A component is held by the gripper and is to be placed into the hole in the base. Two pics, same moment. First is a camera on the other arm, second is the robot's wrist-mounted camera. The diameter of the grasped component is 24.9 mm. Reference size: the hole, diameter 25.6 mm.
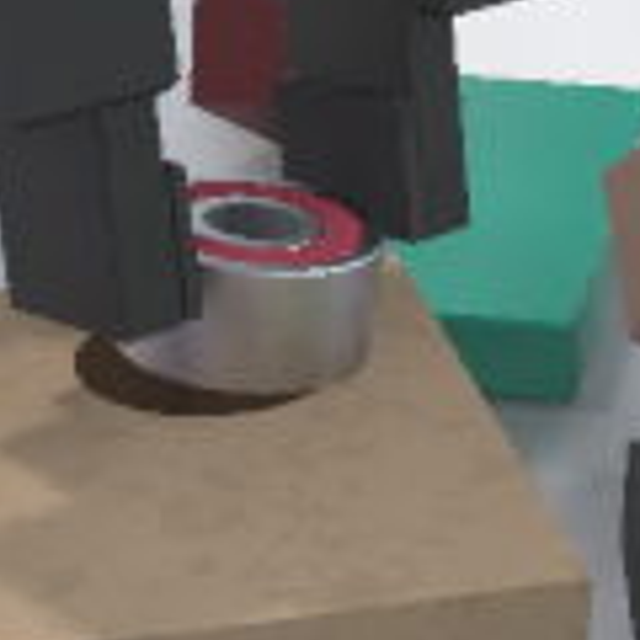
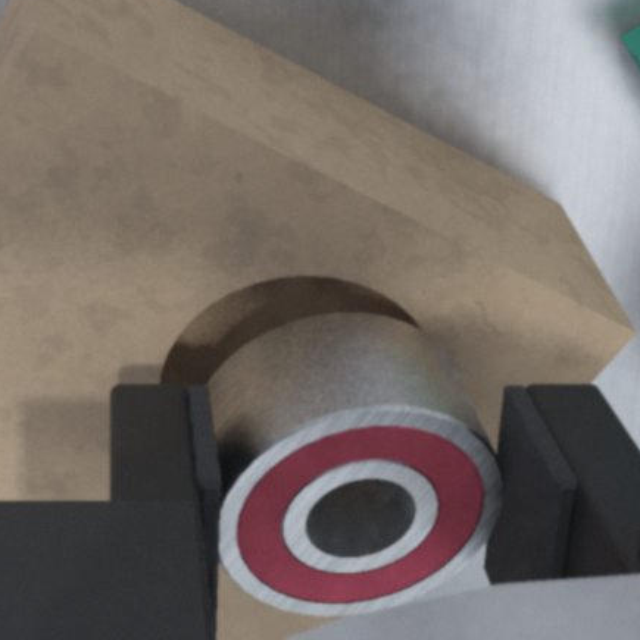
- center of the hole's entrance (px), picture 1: (210, 356)
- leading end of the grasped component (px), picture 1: (241, 337)
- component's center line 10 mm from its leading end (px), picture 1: (251, 239)
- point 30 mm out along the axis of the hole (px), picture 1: (198, 54)
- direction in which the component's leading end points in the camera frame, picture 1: [-0.15, 0.91, 0.38]
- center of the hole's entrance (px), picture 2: (297, 391)
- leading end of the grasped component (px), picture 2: (326, 419)
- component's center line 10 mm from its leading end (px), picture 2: (354, 502)
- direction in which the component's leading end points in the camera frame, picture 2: [-0.10, -0.50, 0.86]
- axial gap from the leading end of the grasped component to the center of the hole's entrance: 1.8 mm
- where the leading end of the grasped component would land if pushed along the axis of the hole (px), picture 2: (323, 406)
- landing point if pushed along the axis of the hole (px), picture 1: (242, 354)
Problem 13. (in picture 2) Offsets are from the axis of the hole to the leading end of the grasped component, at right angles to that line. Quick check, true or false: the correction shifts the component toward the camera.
True
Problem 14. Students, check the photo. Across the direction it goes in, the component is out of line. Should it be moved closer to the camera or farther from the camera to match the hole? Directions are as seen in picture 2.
Closer
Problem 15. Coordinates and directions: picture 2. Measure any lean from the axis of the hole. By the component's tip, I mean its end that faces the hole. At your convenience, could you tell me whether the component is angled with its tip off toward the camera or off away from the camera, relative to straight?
Toward
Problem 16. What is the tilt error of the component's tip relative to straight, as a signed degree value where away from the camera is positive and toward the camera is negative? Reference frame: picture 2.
-5°
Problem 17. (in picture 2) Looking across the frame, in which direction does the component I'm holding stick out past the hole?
To the right.
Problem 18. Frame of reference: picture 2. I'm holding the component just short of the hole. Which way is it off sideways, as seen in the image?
Right.
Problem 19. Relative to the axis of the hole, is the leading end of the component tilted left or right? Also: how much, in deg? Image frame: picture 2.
left, 5°
